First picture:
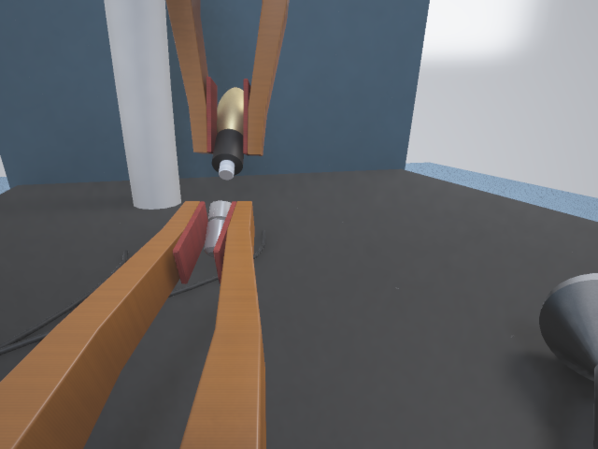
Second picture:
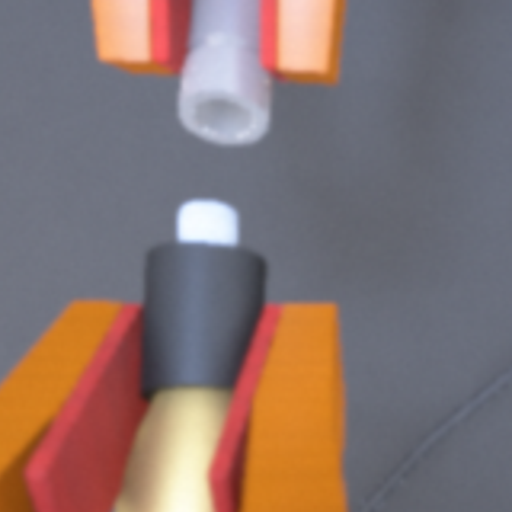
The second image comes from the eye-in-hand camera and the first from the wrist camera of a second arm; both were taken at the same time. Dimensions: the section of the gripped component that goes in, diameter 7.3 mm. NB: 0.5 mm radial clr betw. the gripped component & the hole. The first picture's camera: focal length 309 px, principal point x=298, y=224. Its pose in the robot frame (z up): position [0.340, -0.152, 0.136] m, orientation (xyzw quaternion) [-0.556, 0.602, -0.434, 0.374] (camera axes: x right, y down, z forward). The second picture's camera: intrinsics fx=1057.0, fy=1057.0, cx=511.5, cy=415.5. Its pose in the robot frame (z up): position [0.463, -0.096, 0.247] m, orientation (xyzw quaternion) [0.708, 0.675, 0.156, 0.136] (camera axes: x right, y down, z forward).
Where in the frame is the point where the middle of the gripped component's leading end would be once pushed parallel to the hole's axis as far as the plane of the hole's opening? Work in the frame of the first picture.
x=222, y=205

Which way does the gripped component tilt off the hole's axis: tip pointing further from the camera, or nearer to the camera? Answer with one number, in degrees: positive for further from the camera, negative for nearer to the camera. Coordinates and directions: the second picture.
-9

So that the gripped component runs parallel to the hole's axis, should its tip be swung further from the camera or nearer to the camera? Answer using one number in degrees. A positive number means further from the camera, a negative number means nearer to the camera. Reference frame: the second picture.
9

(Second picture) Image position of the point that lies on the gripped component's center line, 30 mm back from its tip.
x=200, y=434

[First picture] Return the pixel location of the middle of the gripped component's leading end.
x=226, y=175

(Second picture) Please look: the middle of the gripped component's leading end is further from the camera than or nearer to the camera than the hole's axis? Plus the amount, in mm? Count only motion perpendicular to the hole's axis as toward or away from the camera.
Nearer, 2 mm

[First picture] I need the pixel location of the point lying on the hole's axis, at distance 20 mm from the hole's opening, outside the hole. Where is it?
x=227, y=171

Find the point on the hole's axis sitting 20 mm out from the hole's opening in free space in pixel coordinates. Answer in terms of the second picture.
x=209, y=242

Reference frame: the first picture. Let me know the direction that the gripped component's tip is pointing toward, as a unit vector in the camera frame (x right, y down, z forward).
[0.04, 0.82, -0.56]

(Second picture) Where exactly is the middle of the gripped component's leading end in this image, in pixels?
x=208, y=212

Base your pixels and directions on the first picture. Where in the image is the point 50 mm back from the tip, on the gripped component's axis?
x=234, y=112

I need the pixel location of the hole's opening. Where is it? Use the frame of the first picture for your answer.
x=223, y=207

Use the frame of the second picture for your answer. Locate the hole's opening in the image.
x=223, y=118

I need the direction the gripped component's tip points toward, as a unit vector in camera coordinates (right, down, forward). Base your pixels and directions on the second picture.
[-0.02, -0.98, 0.20]

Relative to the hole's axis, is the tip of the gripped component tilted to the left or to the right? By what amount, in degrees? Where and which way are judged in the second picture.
Left, 4°

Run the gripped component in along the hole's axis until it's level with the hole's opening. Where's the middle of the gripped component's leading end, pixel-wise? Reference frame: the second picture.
x=220, y=109

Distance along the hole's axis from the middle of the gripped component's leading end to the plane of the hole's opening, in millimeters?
17 mm
